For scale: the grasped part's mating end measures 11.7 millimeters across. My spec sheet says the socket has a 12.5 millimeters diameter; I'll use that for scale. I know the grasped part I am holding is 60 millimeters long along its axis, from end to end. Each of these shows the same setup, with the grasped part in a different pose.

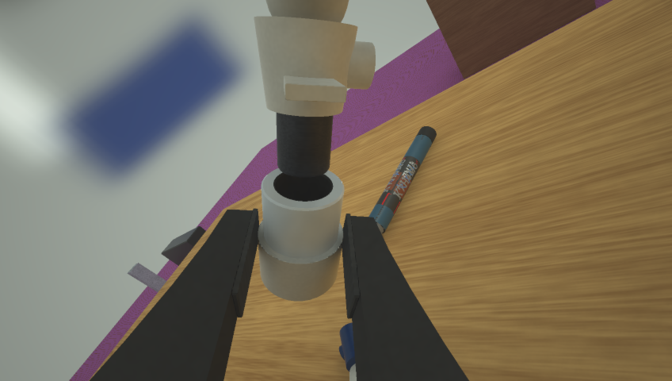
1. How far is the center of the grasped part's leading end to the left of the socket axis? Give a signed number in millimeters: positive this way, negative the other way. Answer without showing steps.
0.1
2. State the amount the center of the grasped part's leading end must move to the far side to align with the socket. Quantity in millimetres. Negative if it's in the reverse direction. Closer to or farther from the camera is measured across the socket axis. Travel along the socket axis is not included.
-2.4
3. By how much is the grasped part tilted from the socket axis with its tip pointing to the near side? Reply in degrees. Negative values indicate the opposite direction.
7
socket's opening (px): (303, 183)

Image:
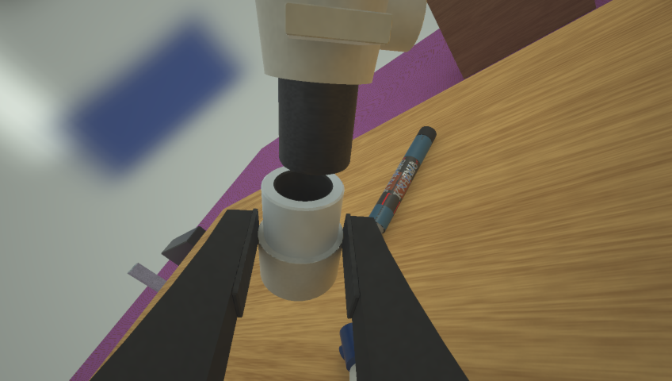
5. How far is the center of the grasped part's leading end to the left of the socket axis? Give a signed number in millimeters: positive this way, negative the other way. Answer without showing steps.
-1.9
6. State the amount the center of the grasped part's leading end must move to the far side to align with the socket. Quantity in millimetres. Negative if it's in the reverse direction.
11.6
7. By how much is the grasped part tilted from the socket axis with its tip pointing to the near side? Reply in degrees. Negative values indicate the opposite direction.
7
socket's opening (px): (303, 183)

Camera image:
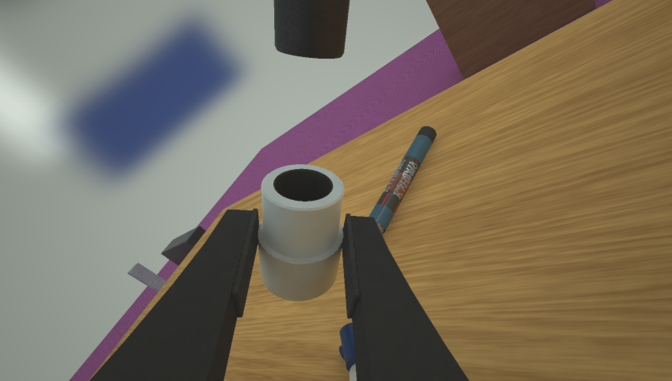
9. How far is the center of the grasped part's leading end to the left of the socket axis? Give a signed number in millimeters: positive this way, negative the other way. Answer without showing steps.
0.0
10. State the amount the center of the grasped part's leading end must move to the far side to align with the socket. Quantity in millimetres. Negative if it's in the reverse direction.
0.0
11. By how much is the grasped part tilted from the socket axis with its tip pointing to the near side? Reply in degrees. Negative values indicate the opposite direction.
0
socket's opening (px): (303, 183)

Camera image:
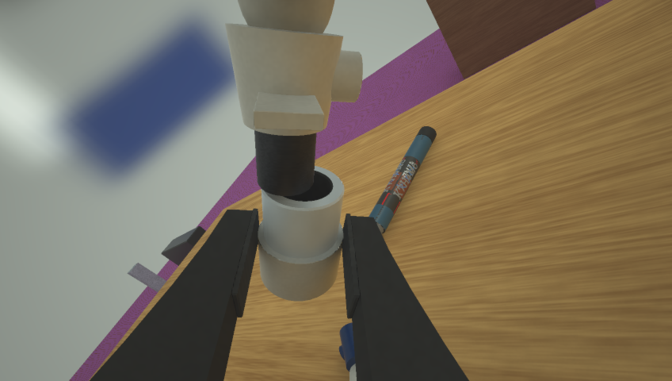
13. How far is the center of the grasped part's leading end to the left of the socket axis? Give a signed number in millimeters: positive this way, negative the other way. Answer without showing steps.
3.9
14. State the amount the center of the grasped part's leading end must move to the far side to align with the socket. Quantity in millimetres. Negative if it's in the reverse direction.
2.5
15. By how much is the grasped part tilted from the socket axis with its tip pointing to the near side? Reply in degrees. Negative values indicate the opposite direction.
3
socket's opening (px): (303, 183)

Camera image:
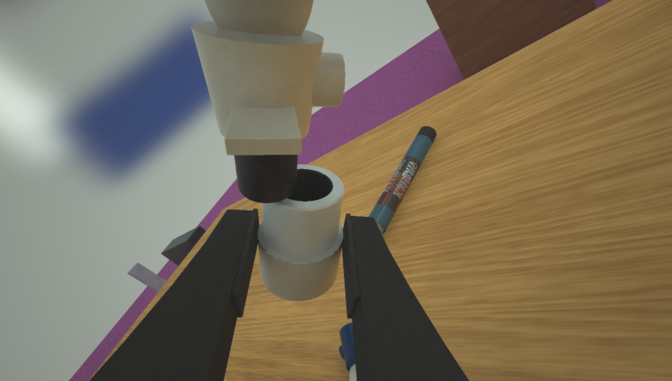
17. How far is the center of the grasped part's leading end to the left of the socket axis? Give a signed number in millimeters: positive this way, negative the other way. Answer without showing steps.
7.5
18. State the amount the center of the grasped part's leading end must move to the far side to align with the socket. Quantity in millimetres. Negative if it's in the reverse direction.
3.5
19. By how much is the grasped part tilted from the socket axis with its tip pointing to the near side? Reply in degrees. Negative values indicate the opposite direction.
-3
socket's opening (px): (303, 183)

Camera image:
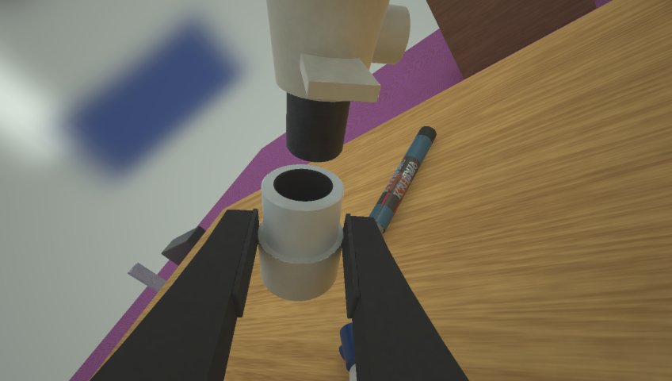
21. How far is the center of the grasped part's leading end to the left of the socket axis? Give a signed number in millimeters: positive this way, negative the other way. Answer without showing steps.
-1.9
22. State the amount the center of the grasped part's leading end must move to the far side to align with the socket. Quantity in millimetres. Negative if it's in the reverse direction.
-0.2
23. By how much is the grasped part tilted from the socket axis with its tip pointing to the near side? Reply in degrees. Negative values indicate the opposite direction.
-7
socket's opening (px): (303, 183)

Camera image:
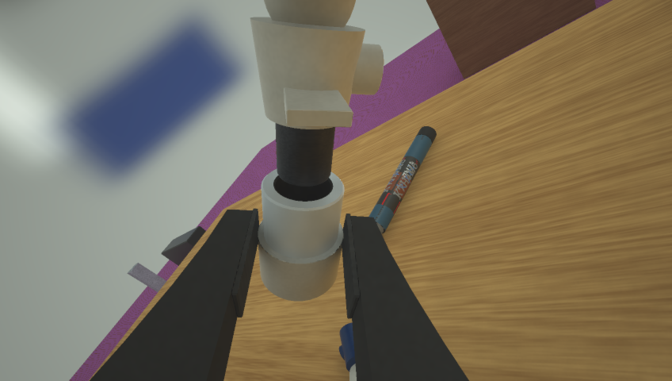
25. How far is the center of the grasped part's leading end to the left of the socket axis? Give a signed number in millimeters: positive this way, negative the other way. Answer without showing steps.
0.0
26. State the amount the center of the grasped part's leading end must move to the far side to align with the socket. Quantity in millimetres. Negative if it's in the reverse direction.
0.1
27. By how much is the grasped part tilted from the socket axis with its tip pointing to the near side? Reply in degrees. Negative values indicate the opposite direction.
0
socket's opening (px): (303, 183)
